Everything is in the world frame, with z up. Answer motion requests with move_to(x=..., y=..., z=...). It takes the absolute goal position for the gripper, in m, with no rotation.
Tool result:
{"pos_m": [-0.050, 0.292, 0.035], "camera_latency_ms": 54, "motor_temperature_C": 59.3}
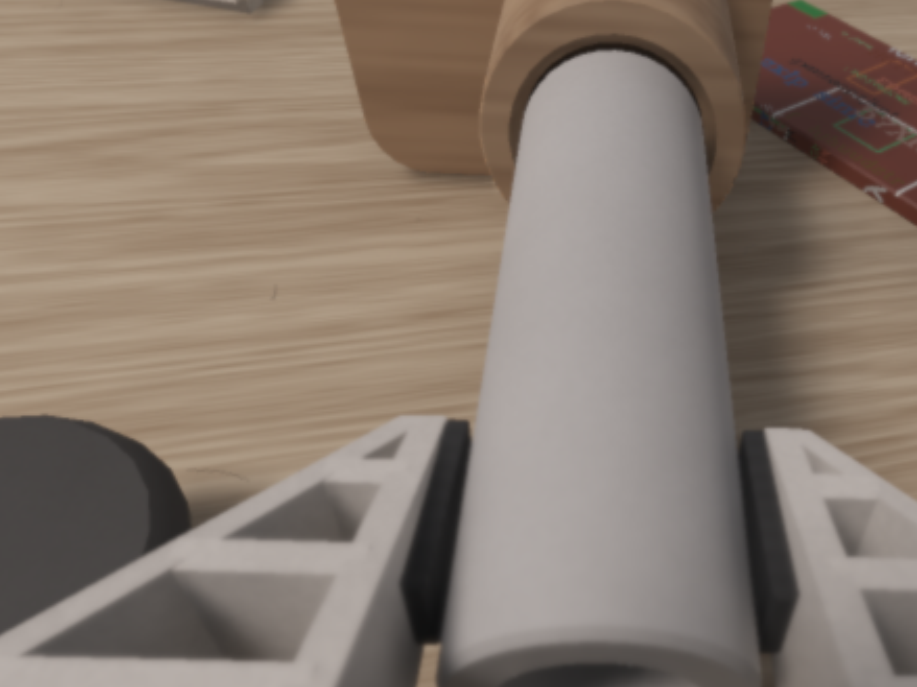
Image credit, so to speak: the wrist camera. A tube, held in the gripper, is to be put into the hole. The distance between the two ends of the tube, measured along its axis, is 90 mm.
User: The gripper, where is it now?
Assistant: [-0.050, 0.292, 0.035]

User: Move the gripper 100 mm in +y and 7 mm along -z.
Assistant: move_to(x=-0.050, y=0.392, z=0.028)
